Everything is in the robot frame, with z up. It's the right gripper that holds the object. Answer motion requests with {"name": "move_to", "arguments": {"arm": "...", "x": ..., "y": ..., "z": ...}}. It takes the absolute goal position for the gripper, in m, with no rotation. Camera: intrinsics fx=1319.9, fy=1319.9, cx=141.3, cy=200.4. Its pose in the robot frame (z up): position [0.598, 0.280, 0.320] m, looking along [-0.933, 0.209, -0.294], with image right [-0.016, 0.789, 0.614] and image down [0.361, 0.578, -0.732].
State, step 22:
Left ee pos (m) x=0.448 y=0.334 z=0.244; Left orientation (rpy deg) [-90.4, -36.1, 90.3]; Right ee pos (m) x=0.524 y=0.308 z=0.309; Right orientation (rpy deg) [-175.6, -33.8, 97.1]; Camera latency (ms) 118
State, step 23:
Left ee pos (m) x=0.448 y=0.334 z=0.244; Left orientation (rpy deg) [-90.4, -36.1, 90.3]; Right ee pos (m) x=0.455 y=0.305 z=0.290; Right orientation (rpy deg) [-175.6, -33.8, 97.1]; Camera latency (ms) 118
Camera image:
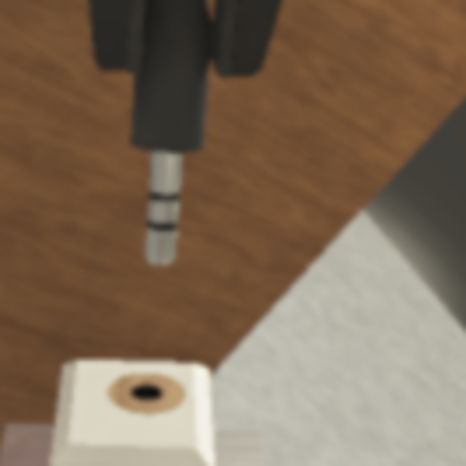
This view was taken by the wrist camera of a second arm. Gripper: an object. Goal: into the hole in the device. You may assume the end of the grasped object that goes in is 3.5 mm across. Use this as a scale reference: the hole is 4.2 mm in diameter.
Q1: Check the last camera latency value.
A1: 118 ms
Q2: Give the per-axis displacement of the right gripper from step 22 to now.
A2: x=-0.069 y=-0.003 z=-0.019
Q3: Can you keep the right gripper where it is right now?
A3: {"name": "move_to", "arguments": {"arm": "right", "x": 0.455, "y": 0.305, "z": 0.290}}
